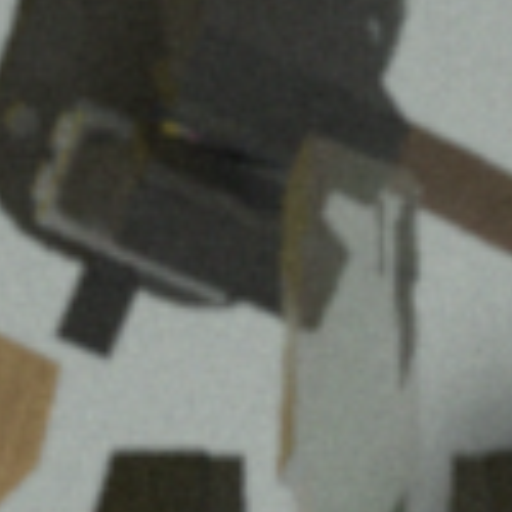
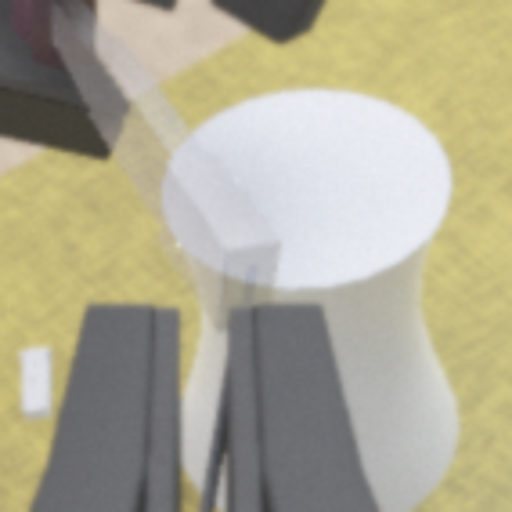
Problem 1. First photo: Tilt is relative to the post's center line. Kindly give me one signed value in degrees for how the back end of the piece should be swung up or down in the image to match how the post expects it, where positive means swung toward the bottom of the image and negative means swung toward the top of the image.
-28°

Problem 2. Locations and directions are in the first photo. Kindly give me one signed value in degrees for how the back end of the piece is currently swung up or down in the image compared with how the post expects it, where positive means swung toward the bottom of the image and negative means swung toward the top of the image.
+28°

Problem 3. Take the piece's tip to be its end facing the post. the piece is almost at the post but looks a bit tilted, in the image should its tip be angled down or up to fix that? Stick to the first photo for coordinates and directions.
its tip should be angled down.

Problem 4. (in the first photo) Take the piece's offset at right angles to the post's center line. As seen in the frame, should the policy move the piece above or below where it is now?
Above

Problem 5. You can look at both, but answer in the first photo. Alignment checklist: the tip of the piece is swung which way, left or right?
right

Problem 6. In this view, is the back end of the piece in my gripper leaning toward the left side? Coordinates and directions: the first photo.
Yes

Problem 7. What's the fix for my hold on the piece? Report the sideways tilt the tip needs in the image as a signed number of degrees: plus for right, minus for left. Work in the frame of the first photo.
-10°

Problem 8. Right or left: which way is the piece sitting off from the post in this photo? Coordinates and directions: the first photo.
right

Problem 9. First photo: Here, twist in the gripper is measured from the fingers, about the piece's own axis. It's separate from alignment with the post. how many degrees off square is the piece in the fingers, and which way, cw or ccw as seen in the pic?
22° cw

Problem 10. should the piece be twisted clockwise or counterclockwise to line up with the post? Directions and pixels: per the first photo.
clockwise

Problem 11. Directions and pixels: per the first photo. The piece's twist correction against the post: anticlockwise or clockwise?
The twist correction is clockwise.

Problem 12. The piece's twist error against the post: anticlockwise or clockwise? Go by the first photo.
The twist error is anticlockwise.
